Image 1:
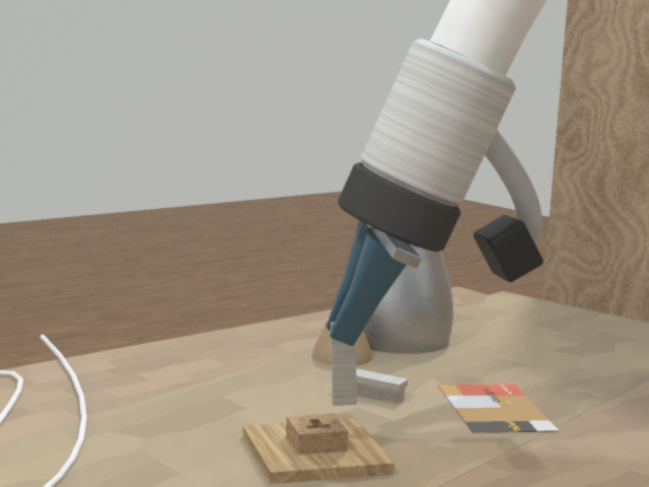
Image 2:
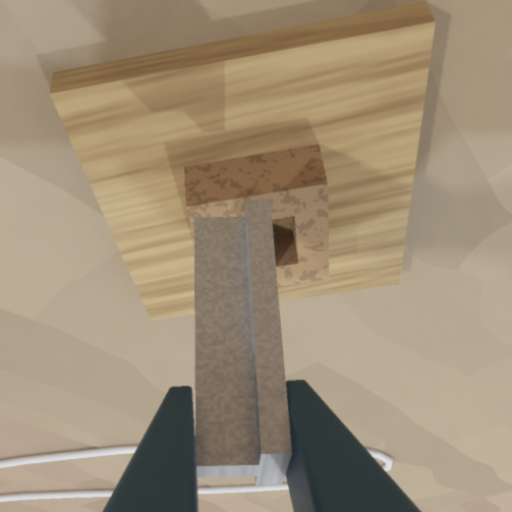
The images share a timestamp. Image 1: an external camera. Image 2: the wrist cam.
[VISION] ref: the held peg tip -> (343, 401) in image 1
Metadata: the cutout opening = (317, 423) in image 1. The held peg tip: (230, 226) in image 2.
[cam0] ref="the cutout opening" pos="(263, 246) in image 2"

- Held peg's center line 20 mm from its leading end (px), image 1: (342, 367)
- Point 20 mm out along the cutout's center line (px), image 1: (318, 389)
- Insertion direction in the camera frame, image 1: [-0.04, 0.98, 0.20]
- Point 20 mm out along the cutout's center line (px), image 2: (272, 320)
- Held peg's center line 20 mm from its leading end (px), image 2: (234, 317)
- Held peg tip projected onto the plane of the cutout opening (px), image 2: (227, 189)
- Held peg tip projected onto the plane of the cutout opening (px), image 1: (342, 418)
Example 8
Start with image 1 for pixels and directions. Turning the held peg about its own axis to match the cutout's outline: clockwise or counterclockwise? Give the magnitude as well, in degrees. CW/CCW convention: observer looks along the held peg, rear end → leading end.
10 degrees counterclockwise
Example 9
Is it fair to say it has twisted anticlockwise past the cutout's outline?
No
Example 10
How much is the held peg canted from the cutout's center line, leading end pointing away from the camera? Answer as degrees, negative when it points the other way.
-1
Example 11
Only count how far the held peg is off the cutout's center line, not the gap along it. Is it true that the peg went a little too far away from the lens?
Yes
